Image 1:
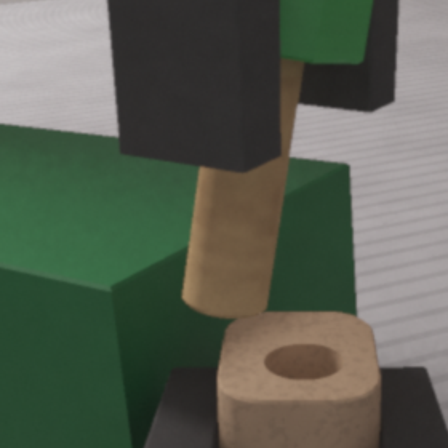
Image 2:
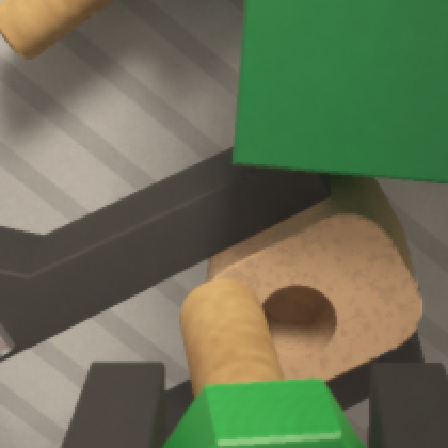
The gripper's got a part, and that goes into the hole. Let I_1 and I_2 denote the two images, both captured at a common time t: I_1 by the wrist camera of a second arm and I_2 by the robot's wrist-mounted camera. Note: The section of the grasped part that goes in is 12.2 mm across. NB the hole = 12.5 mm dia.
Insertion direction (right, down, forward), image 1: [0.00, 0.94, 0.33]
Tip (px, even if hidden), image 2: (220, 313)
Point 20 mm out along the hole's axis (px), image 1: (304, 240)
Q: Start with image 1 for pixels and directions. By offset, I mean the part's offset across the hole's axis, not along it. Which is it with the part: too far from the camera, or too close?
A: Too close to the camera, 6.4 mm.
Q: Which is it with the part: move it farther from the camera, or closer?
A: Move it farther from the camera, 6.4 mm.
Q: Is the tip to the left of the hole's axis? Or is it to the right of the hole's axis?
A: Left
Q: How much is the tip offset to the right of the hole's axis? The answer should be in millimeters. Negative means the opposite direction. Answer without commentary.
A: -11.9
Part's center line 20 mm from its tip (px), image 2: (239, 387)
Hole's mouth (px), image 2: (297, 321)
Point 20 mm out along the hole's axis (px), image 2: (299, 381)
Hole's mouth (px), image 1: (304, 361)
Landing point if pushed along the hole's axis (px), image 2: (223, 280)
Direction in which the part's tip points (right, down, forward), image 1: [-0.15, 0.96, 0.23]
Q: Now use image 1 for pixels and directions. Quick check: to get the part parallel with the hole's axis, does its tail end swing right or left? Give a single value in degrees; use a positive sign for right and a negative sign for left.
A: -9
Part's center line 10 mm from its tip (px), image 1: (233, 239)
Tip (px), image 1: (224, 305)
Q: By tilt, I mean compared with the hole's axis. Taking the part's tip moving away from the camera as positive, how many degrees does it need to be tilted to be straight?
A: 6°
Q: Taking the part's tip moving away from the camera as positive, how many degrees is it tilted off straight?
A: -6°
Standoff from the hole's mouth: 12.4 mm
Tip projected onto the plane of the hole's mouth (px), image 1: (226, 382)
